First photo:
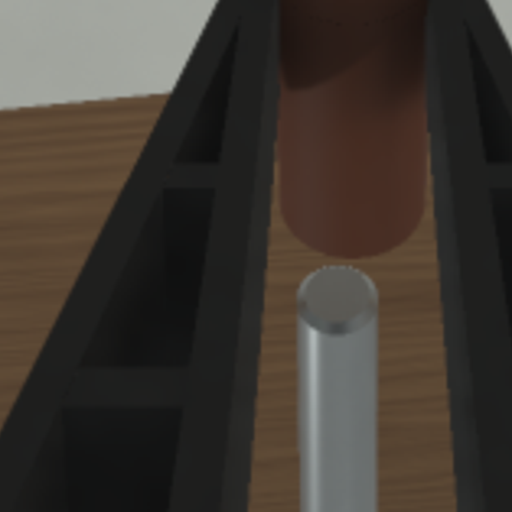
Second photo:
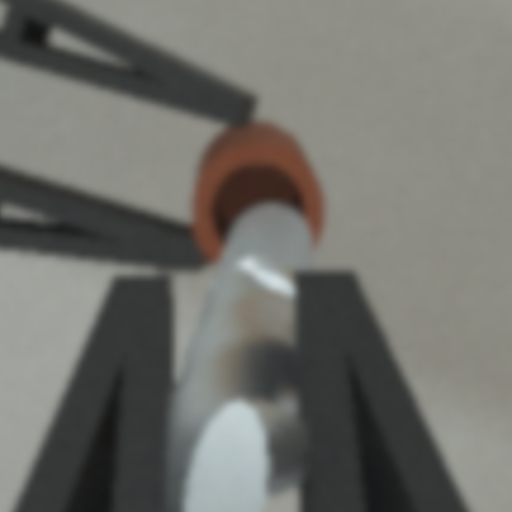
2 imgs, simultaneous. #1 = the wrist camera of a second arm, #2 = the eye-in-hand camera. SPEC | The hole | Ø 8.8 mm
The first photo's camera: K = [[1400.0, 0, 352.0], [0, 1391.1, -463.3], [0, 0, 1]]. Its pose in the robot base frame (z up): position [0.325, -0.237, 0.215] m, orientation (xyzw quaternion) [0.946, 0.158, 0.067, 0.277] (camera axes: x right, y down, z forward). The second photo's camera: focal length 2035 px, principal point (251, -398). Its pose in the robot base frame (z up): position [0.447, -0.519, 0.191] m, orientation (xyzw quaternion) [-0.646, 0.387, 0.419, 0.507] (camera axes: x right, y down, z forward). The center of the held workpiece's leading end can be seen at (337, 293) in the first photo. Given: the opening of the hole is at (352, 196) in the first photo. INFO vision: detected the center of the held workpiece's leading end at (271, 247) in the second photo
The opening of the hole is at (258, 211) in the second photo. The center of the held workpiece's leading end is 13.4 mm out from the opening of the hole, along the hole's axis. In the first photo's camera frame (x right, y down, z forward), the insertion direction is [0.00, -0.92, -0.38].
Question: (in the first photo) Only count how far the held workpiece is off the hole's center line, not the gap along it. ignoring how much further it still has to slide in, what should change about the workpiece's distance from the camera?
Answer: make it closer
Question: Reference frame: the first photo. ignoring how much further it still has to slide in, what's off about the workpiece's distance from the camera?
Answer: it's too far
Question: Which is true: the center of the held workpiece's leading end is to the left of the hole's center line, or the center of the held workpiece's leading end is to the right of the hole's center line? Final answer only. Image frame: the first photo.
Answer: left
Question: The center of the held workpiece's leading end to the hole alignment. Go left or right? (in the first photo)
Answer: right
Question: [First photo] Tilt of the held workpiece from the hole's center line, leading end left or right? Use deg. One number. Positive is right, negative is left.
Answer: 0
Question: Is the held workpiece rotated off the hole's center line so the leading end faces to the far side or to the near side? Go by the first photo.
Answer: far side
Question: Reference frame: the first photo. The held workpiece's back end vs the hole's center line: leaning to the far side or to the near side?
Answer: near side
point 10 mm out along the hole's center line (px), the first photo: (352, 279)
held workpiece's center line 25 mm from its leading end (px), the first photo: (338, 488)
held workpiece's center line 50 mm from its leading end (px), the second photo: (255, 335)
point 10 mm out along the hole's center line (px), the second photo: (259, 222)
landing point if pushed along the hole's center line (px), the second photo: (268, 229)
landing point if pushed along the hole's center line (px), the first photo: (336, 183)
